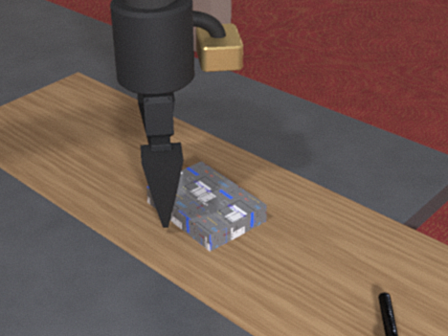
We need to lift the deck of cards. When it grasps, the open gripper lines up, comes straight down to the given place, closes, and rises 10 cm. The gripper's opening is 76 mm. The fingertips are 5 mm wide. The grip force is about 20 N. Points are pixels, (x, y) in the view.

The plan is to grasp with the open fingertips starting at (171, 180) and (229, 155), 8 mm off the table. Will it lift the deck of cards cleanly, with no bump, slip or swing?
No
